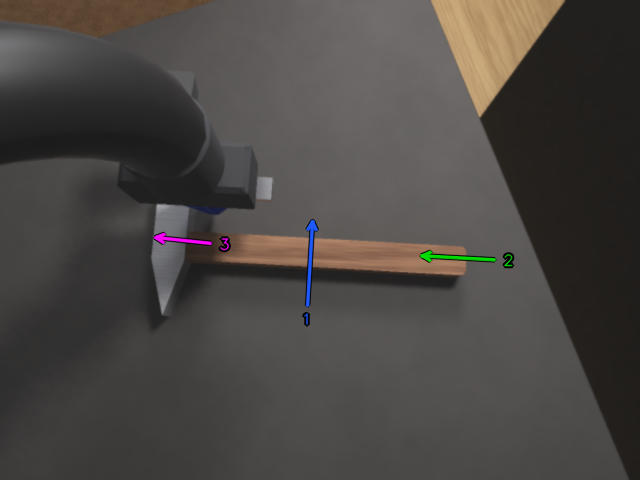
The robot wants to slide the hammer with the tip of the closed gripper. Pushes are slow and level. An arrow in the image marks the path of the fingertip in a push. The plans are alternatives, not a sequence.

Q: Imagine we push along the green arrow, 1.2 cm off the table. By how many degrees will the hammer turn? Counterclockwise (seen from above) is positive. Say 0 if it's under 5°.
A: 0

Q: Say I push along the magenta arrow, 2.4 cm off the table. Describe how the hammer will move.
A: It slides along with almost no turn.
